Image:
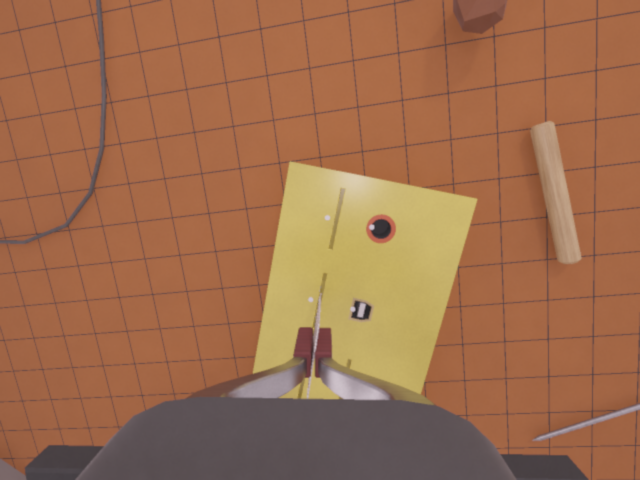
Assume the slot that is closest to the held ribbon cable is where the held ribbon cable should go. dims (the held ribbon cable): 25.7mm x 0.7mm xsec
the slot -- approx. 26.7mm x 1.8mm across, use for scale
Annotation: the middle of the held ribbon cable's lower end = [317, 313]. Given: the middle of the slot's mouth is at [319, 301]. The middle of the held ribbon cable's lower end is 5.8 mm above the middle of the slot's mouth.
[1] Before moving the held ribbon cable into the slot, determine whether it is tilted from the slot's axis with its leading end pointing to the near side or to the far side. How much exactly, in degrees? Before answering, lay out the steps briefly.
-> If it were straight, the held ribbon cable would be seen about 24° from end-on
It's seen about 23° from end-on
Its rear end leans 24 - 23 = 1° to the near side, so its leading end points to the far side
Final answer: far side, 1 degree

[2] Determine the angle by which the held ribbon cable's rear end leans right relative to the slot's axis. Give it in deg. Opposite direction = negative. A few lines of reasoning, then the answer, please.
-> Leading end at [317, 313]
30 mm back along its center line: [314, 348]
If it were straight, that would be at [306, 349]
The difference has a component of 6.8 px right
At about 2.95 px/mm, that's 6.8 / 2.95 = 2.3 mm
Its rear end leans asin(2.3 / 30) = 4° that way, so its leading end points left
Final answer: 4

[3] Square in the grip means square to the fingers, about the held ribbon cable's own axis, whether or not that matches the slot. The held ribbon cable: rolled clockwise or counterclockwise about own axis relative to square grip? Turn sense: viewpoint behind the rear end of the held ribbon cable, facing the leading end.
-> clockwise

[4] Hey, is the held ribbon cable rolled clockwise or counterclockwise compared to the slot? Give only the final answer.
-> counterclockwise

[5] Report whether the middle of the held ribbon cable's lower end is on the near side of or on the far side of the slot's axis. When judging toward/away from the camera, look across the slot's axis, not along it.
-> far side

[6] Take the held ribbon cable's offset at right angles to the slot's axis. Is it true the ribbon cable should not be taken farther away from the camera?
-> Yes

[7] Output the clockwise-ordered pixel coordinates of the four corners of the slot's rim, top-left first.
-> [323, 272], [327, 273], [315, 328], [312, 327]

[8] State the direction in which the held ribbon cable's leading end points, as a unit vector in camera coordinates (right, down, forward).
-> [0.02, -0.16, 0.99]

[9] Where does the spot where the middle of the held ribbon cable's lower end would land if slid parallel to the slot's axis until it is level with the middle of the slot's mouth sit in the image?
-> [318, 307]
